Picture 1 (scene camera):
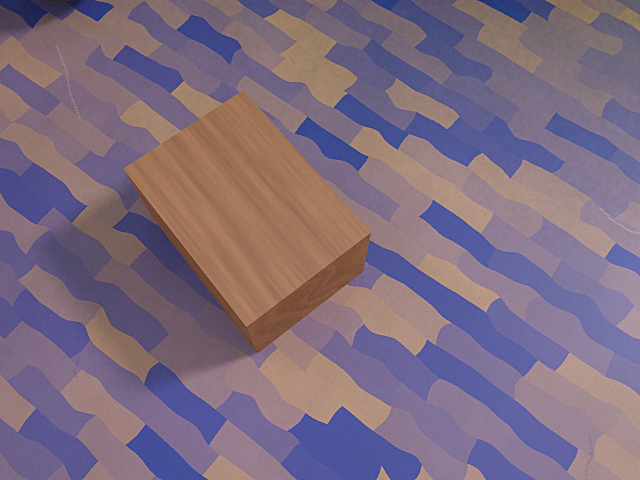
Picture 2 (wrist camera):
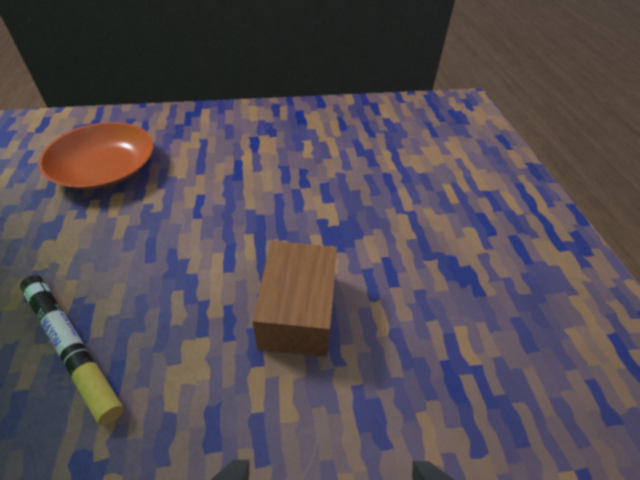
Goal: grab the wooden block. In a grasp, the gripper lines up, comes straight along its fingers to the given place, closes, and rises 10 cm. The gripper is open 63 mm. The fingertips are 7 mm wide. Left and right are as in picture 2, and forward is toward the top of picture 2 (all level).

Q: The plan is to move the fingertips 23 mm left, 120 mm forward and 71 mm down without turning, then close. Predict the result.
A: It's held firmly, and lifts cleanly.
